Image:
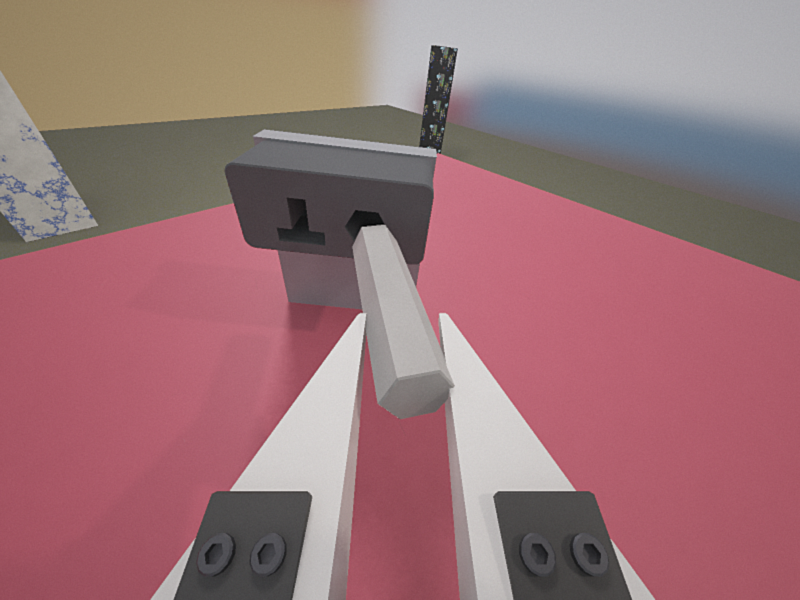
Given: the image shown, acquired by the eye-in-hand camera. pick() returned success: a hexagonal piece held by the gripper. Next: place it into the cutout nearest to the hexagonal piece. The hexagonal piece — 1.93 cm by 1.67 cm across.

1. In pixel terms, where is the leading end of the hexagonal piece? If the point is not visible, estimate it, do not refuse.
(374, 243)

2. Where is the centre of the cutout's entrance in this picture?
(366, 229)

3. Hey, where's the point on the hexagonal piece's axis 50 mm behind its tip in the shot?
(396, 320)

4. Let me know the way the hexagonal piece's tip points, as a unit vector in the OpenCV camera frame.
[-0.21, -0.61, 0.77]

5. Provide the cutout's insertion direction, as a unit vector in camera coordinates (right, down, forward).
[0.05, -0.66, 0.75]

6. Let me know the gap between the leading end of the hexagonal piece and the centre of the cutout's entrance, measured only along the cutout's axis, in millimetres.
11.8 mm

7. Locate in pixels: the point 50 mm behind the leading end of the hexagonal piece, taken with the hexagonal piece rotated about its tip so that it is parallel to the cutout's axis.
(355, 328)

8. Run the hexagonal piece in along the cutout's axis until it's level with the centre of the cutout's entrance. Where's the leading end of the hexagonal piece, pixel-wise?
(377, 230)

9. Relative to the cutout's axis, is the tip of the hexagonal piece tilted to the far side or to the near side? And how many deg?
far side, 7 deg

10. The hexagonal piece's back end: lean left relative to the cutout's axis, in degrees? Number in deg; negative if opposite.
-13

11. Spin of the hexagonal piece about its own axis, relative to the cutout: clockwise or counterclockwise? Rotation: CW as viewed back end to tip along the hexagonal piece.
counterclockwise

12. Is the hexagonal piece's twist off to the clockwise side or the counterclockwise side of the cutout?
counterclockwise
